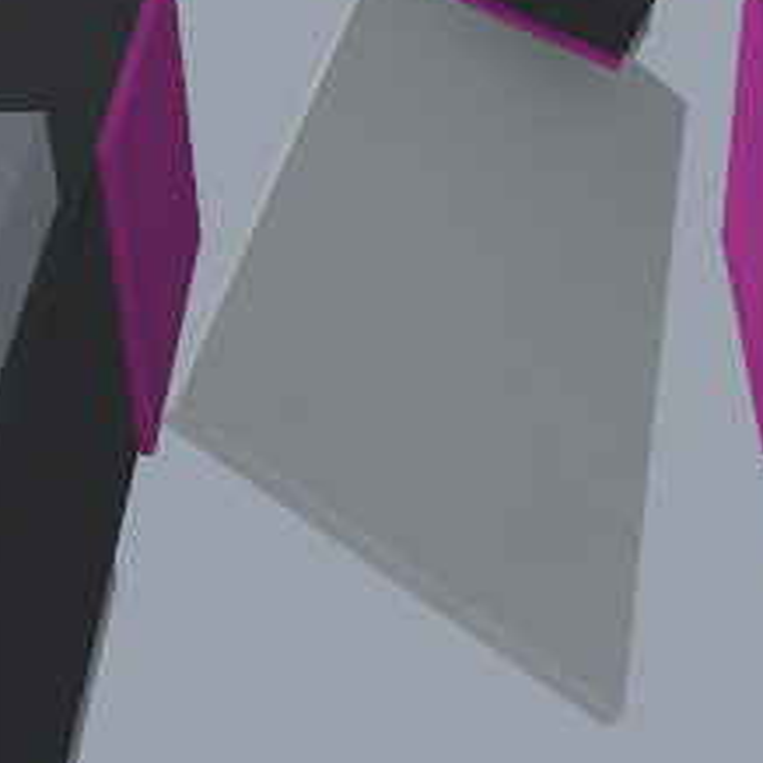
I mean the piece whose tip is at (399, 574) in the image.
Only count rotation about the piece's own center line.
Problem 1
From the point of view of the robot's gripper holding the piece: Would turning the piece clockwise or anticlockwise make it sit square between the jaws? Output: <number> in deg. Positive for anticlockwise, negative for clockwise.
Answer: -16.4
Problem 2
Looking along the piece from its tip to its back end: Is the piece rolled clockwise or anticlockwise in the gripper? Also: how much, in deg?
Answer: clockwise, 16.4°
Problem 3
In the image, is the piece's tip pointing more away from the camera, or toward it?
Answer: toward
